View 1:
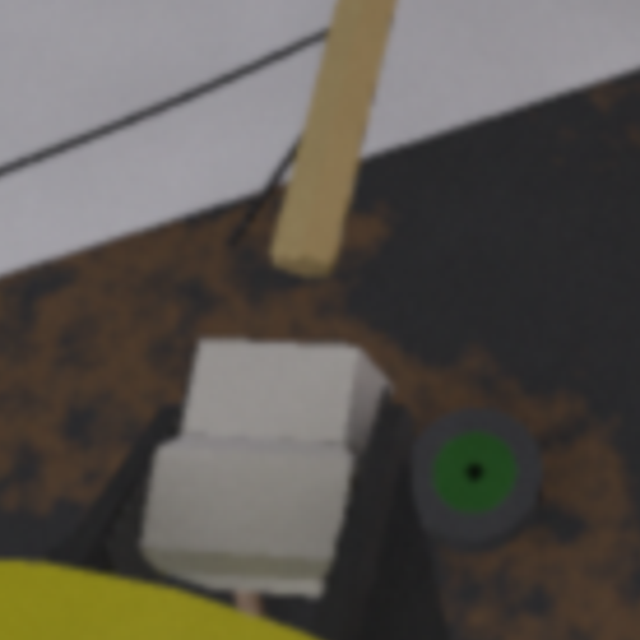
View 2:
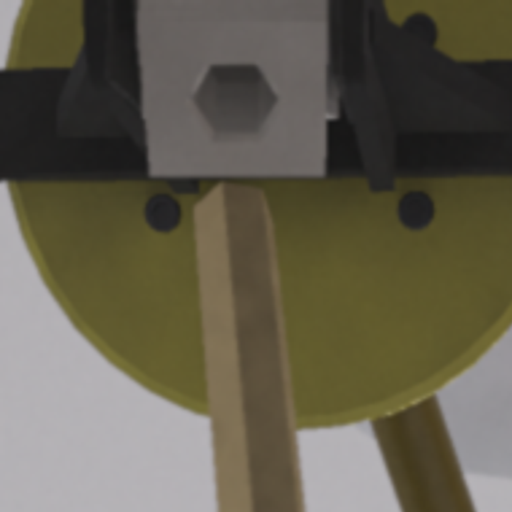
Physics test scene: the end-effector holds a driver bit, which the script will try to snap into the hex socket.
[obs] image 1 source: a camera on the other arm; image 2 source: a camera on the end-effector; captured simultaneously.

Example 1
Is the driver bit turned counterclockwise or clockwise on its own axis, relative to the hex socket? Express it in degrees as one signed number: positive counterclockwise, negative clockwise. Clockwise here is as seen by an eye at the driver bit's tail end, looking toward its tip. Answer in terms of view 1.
-16
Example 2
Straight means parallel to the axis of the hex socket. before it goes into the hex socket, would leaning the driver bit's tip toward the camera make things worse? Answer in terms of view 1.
no
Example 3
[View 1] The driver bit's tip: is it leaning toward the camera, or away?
away
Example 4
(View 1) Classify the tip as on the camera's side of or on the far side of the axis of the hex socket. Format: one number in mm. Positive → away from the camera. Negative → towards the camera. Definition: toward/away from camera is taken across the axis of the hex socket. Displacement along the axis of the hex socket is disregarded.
-5
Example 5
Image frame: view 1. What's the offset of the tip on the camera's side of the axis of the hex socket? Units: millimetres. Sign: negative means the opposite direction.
5
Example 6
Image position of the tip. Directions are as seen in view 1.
(301, 267)
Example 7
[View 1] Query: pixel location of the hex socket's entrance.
(300, 364)
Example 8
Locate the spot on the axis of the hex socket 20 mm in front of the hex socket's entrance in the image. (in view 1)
(328, 201)
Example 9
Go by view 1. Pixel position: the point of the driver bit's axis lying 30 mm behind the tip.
(359, 31)
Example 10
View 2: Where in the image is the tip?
(233, 211)
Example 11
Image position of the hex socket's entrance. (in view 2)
(235, 102)
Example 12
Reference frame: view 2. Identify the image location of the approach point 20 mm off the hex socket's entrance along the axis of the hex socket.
(230, 235)
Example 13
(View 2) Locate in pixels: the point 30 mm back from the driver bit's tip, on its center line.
(255, 444)
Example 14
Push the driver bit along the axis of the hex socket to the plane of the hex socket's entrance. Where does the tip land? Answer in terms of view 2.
(235, 148)
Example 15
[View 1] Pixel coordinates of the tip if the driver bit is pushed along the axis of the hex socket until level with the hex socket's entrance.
(286, 351)
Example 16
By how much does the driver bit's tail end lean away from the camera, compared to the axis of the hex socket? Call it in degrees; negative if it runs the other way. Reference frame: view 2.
2
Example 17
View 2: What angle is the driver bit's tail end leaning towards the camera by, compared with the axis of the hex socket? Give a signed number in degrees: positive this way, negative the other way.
-2
